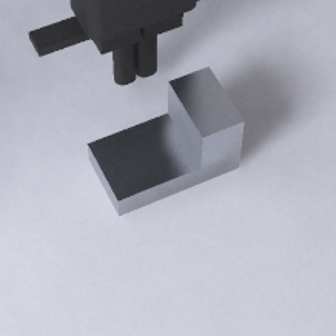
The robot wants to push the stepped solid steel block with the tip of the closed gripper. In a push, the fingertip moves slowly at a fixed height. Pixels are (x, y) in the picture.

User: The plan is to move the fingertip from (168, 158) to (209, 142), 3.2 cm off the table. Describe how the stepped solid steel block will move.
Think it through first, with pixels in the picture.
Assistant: In the picture, it goes mostly right.
The center of mass is at (179, 141). Projected to the push's height, it's at (179, 124).
The push's line passes below the center of mass.
Pushing right, below the center of mass, turns it counterclockwise.
Answer: It slides, and turns counterclockwise by about 25° (seen from above).
